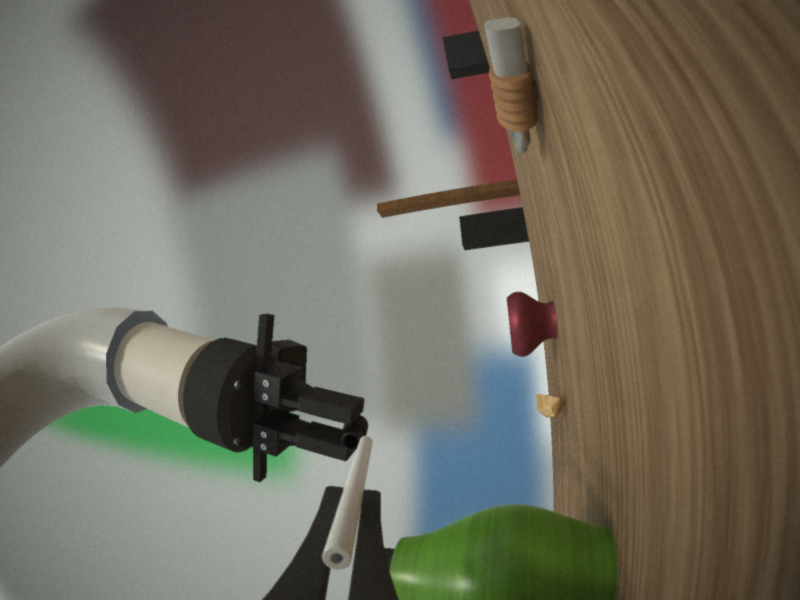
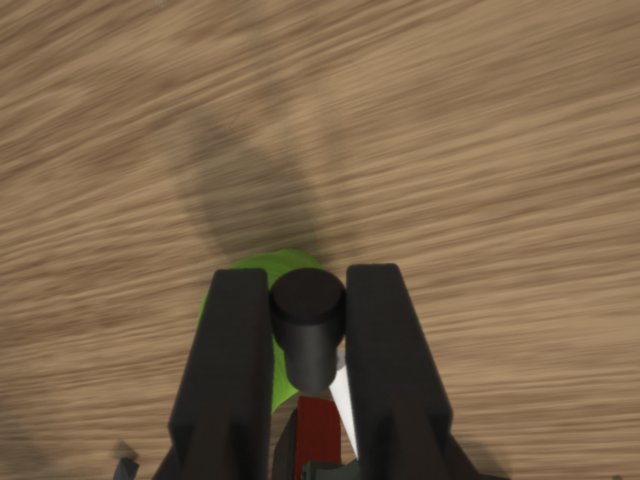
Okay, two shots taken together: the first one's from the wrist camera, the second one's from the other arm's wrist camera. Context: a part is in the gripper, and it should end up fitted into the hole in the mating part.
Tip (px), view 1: (366, 442)
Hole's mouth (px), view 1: (351, 441)
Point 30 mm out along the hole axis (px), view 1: (342, 469)
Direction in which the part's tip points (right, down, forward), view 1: [-0.02, 0.12, 0.99]
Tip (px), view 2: (333, 359)
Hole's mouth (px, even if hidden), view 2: (311, 371)
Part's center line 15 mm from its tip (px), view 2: (345, 392)
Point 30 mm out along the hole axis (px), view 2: (315, 439)
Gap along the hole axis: 8.3 mm
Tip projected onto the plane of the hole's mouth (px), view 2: (333, 337)
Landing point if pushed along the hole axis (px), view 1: (367, 435)
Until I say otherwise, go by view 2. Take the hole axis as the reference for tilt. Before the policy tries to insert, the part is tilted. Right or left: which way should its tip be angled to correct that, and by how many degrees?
Right, 11.3 degrees
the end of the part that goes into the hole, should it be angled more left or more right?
right
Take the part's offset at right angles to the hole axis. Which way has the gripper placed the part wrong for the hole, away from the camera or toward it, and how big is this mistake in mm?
Away from the camera, 8.2 mm.
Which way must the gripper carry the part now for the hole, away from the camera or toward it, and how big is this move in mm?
Toward the camera, 8.2 mm.
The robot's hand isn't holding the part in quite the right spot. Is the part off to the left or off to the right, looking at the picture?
It's off to the right.
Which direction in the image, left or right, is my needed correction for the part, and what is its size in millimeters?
Left, 4.8 mm
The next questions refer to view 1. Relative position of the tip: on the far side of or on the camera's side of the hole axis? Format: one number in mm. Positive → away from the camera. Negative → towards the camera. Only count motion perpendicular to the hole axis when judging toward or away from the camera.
-6.2
